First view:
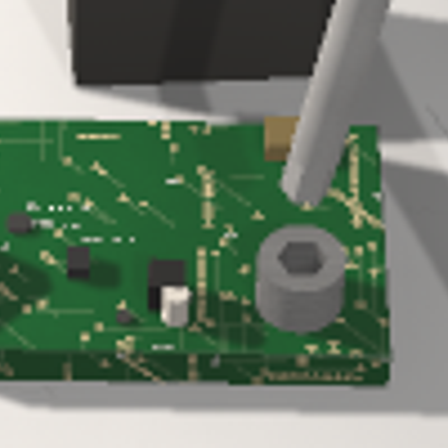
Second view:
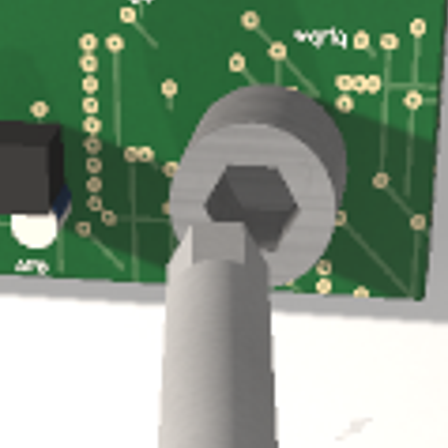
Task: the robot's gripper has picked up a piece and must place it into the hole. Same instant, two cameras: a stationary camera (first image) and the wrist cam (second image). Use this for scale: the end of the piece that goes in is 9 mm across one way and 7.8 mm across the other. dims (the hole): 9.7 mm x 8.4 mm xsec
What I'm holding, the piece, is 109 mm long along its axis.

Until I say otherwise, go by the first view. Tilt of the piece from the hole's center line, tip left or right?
Left

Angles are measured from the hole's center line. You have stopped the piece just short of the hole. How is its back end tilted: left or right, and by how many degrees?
Right, 9°

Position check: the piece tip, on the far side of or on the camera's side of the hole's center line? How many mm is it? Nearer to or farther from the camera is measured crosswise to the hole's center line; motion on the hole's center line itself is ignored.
Far side, 1.3 mm

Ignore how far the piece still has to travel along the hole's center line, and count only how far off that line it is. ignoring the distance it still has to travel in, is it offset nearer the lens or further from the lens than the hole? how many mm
further from the lens, 1.3 mm

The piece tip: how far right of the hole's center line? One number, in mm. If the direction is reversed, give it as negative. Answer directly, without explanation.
-0.9

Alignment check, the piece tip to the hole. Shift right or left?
Right
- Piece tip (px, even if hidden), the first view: (303, 190)
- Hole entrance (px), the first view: (302, 258)
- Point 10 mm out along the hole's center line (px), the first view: (305, 222)
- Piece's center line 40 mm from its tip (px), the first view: (352, 35)
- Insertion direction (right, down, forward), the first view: [-0.03, 0.64, 0.77]
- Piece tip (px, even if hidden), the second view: (217, 263)
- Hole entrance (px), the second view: (252, 208)
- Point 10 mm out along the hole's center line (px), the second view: (237, 247)
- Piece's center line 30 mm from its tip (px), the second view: (217, 418)
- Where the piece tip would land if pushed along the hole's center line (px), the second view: (244, 194)
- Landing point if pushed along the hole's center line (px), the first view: (298, 252)
